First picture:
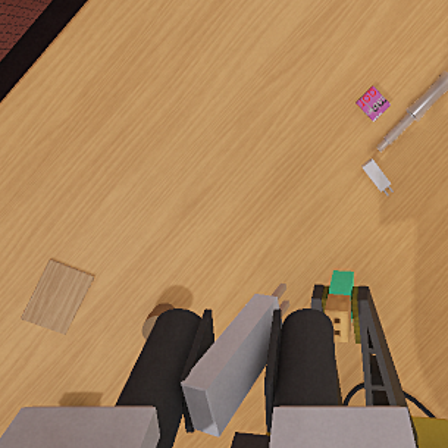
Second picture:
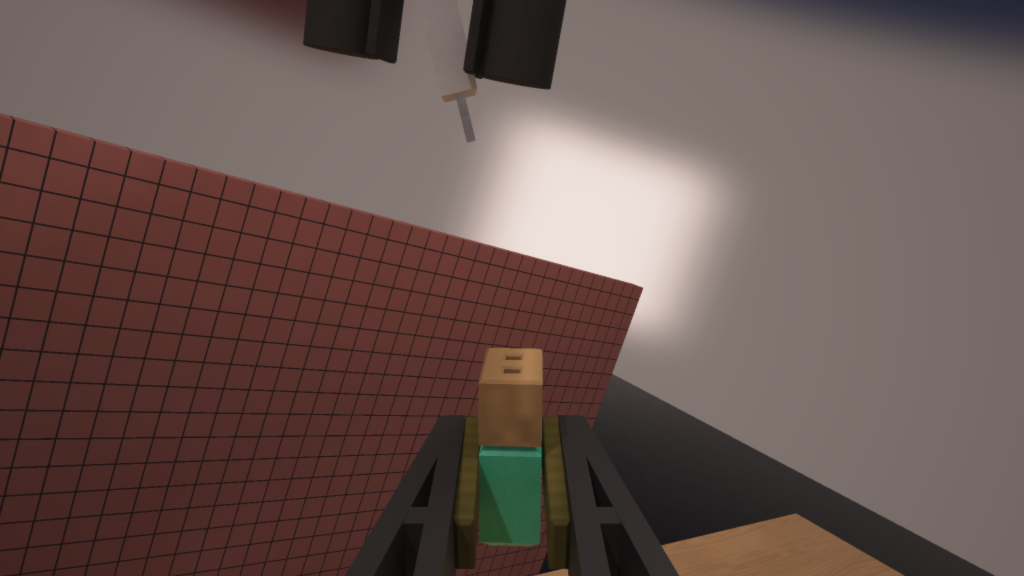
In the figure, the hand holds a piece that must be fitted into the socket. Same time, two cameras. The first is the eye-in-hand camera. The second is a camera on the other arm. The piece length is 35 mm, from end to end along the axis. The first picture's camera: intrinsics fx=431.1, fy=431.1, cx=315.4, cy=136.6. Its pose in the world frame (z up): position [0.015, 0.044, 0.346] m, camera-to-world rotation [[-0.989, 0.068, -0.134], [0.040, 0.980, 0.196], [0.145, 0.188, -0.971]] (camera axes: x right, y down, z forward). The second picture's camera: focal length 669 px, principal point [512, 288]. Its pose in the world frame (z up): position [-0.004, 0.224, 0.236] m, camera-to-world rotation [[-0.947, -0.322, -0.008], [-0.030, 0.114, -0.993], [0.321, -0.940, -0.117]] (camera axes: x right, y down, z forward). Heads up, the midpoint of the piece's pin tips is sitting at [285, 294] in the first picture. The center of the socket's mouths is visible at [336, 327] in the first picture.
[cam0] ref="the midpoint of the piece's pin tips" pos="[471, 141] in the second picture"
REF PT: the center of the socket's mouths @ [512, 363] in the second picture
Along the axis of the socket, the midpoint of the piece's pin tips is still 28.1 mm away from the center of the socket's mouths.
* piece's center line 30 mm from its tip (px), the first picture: [216, 387]
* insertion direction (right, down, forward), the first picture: [0.17, -0.32, 0.93]
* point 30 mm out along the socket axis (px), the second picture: [513, 131]
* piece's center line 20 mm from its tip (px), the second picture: [442, 23]
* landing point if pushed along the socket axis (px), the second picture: [472, 297]
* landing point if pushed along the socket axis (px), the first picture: [305, 236]
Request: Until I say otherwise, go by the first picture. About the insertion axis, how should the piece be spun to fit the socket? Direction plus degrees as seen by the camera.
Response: CW 6°
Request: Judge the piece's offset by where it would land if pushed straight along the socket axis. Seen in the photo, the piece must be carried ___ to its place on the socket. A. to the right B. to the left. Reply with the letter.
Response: A
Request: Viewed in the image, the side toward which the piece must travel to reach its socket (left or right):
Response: Right
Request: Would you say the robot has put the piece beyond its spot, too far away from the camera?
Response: No
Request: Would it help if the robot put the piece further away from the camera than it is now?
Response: Yes
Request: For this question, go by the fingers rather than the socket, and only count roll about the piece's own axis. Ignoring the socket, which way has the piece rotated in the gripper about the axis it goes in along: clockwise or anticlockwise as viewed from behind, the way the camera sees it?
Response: anticlockwise
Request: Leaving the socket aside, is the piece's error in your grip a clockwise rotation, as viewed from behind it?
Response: No
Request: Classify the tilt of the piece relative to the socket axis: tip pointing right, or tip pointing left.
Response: right
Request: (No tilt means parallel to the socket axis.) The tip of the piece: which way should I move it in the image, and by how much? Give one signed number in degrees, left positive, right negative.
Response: 13°
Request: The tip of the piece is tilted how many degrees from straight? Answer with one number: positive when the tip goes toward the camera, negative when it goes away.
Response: +3°
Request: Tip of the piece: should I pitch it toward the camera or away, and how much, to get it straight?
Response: Away, 3°
